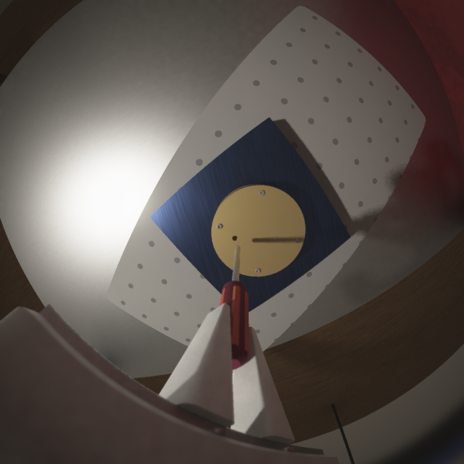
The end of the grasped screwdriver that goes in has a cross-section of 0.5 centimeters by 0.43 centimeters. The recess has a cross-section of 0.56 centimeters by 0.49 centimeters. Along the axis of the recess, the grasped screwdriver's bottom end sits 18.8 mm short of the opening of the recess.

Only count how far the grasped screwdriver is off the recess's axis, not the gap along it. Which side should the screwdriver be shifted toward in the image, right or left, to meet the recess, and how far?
Left, 2.3 mm

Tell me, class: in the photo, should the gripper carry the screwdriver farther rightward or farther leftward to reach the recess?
It should carry it farther leftward.

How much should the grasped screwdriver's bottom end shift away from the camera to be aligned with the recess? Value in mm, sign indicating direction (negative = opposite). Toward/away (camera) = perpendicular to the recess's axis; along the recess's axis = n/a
-3.3

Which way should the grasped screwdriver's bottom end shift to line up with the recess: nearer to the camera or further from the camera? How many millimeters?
3.3 mm nearer

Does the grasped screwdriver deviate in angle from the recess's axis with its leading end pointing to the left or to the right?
right

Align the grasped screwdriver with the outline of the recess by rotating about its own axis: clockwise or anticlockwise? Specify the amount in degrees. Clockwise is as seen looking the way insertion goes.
Can't tell exactly from this view: somewhere between 33 degrees clockwise and 19 degrees anticlockwise. A closer look or another angle would help.

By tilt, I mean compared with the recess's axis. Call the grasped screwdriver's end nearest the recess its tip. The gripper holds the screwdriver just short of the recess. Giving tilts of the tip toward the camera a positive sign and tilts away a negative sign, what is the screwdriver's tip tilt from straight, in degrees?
+2°

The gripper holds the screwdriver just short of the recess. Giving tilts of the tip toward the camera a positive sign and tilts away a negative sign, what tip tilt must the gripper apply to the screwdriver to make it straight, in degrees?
-2°

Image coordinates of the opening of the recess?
[235, 238]

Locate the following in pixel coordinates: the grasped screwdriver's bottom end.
[237, 247]

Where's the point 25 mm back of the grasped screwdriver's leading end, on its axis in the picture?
[237, 258]

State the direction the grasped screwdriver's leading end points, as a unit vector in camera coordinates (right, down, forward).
[0.05, -0.32, 0.95]

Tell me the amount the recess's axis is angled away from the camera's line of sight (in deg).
18

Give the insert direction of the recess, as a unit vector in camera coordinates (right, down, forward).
[0.00, -0.27, 0.96]

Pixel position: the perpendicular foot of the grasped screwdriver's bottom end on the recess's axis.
[235, 244]

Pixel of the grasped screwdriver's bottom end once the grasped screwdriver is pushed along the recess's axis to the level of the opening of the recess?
[237, 241]
